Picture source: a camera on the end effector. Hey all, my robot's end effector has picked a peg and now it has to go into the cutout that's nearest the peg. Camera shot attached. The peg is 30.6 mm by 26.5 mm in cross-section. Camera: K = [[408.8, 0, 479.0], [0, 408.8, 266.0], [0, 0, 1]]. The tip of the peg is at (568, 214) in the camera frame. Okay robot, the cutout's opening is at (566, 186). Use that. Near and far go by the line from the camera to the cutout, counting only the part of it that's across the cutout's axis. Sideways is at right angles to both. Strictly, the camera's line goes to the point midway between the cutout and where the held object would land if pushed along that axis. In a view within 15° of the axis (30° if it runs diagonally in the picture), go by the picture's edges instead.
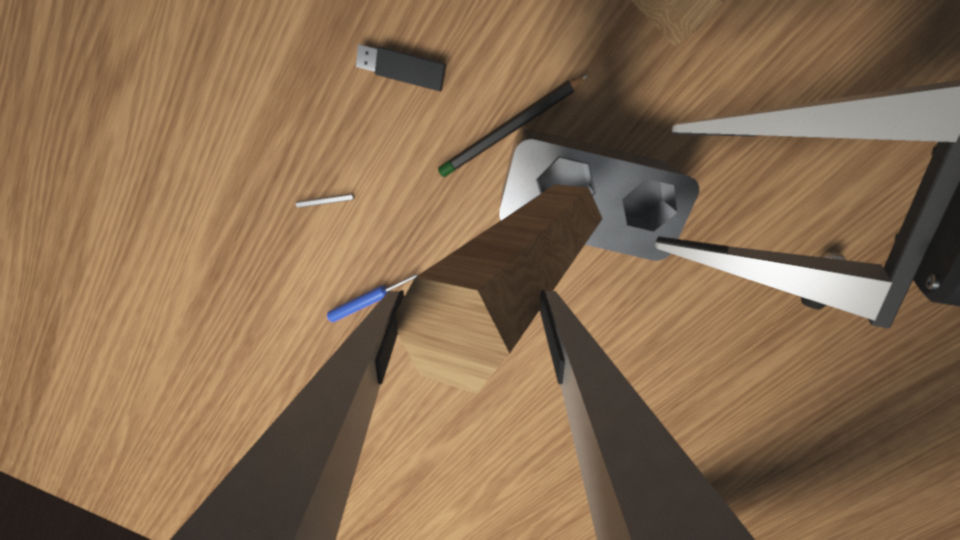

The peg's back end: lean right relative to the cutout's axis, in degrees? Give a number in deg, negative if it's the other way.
-17

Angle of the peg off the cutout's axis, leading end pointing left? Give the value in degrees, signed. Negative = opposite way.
-17

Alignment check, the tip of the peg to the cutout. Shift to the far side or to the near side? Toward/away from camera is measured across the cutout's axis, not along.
Near side

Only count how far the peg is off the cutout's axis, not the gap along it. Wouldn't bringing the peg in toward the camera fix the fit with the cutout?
Yes

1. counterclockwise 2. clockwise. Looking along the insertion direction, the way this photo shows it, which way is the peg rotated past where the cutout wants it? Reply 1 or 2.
1

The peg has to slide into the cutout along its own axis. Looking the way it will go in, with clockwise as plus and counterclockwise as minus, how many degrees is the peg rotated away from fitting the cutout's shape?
-12°

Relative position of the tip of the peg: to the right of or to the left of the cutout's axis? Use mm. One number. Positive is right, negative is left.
-4

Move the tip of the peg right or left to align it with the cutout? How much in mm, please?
Right, 4 mm

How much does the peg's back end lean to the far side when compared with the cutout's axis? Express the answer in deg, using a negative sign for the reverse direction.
-12

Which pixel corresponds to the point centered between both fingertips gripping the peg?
(472, 299)

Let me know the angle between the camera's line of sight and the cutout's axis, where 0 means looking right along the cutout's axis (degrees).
16°

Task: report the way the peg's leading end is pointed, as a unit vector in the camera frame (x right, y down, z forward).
[0.42, -0.35, 0.84]

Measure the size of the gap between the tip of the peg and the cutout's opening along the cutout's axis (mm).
38 mm

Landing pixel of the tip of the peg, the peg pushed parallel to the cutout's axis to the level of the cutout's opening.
(560, 193)
